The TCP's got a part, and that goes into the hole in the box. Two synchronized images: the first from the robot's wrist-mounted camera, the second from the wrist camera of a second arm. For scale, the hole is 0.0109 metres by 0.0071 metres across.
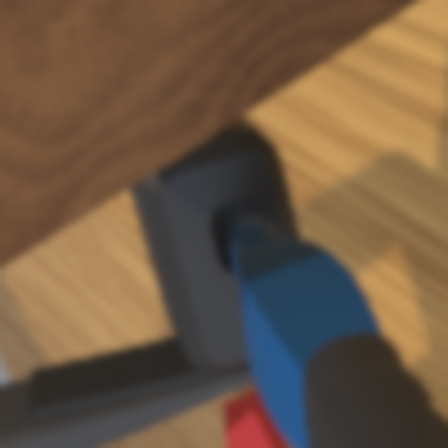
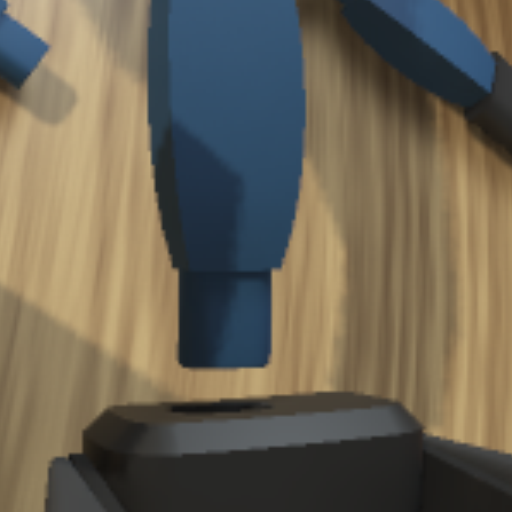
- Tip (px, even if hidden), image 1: (252, 250)
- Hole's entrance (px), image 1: (240, 237)
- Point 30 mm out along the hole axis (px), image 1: (310, 324)
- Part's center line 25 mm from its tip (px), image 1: (301, 329)
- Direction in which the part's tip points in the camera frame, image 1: [-0.02, -0.27, 0.96]
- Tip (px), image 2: (223, 365)
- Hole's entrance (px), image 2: (220, 407)
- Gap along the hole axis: 4.2 mm
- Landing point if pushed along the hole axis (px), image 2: (223, 406)
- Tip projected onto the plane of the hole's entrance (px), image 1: (244, 239)
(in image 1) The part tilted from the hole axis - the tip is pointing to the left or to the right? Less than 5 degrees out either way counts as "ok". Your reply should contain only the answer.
ok
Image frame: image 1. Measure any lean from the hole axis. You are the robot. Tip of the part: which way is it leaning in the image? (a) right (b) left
a
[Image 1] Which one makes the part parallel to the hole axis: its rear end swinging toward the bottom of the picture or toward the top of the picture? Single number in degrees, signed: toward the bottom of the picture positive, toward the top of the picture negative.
-1
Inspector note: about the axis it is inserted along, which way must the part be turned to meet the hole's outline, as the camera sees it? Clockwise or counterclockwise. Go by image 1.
counterclockwise
